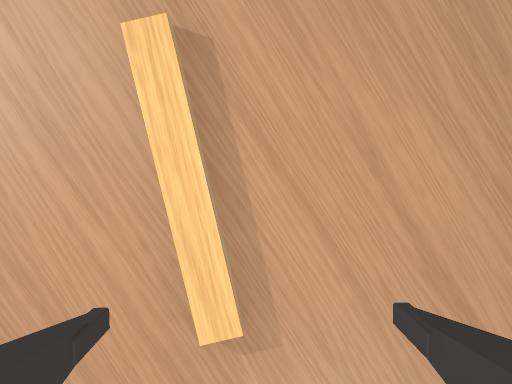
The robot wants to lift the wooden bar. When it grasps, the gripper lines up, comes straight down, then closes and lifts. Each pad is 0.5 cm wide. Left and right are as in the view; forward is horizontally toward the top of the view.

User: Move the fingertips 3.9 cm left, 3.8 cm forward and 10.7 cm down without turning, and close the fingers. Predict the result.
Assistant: It's held firmly, and lifts cleanly.

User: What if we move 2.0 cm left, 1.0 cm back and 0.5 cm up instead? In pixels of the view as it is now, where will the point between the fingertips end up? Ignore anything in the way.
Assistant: (192, 351)

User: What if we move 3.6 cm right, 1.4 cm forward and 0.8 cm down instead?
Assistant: (349, 267)
